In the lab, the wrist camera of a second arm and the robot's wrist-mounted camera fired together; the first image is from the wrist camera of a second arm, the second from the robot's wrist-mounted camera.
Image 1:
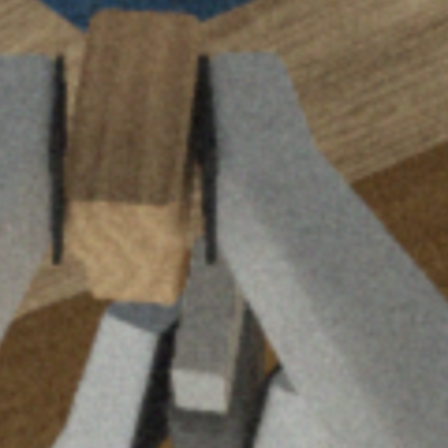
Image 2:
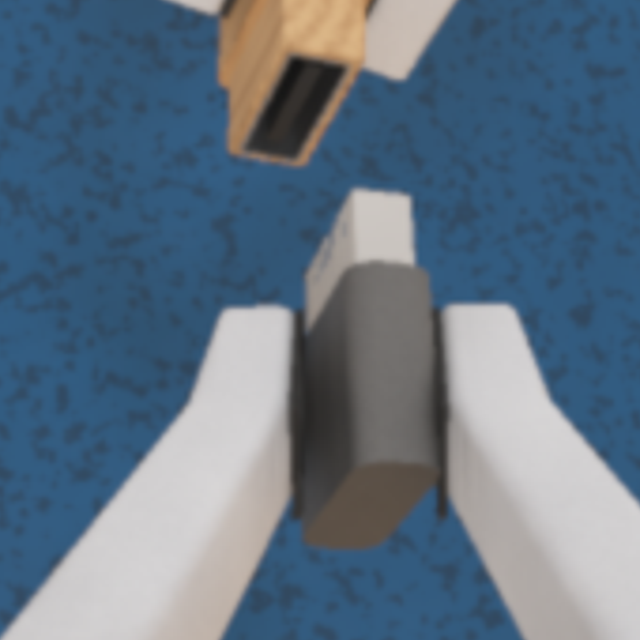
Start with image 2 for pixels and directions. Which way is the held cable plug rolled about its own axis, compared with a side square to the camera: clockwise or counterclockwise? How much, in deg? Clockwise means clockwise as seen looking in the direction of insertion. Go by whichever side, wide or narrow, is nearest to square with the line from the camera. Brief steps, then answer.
Across its leading end, its midline runs from (327,233) to (383,239)
Square to the camera, that would run from (326,238) to (384,235)
So it's rolled about 18° clockwise
Final answer: Clockwise, 18°

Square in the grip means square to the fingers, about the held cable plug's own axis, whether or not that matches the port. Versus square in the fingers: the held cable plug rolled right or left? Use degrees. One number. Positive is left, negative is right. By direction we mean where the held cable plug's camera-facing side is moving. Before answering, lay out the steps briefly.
Across its leading end, its midline runs from (327,233) to (383,239)
Square in the fingers, that would run from (326,237) to (384,235)
So it's rolled about 17° right
Final answer: -17

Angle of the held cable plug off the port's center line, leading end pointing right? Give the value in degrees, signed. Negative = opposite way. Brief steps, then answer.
Leading end at (355,236)
30 mm back along its center line: (366,469)
If it were straight, that would be at (357,468)
The difference has a component of 9.0 px right
At about 9.01 px/mm, that's 9.0 / 9.01 = 1.0 mm
Its rear end leans asin(1.0 / 30) = 2° that way, so its leading end points left
Final answer: -2

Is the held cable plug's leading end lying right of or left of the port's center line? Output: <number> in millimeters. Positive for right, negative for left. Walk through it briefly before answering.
Leading end at (355,236), port at (293,109)
Gap along the axis ≈ 17.6 mm
Pushed straight in, it lands at (354,114)
Its miss has a component of 60.6 px right
Scale that way ≈ 8.13 px/mm
Offset = 60.6 / 8.13 = 7.5 mm
Final answer: 7.5

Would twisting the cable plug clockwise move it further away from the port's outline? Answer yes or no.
No

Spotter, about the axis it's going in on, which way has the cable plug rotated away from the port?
Counterclockwise

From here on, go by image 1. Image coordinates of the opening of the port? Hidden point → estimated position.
(145,218)

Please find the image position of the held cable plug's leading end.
(208,304)

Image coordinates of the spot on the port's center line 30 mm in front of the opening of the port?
(159,336)

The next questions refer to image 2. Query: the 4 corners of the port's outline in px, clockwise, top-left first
(291,54), (349,66), (295,159), (242,150)

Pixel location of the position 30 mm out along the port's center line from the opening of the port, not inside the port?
(291,324)

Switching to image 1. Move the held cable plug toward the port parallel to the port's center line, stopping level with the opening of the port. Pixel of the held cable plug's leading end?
(203,232)
